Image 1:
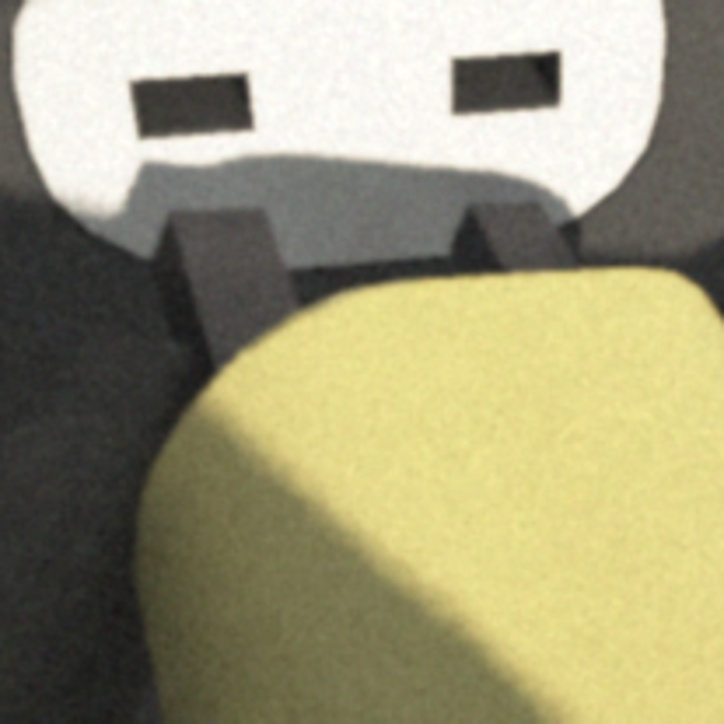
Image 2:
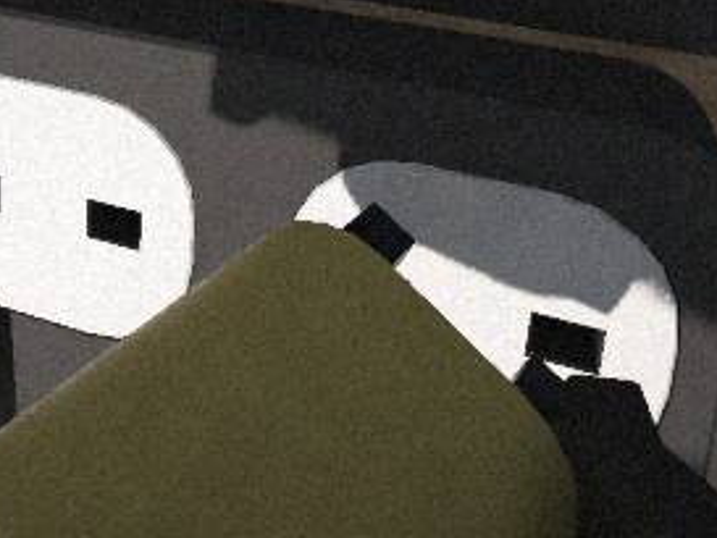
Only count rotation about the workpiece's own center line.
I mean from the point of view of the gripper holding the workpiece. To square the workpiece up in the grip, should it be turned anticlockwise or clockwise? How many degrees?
Anticlockwise, 23.4 degrees

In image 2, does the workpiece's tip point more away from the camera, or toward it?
Away
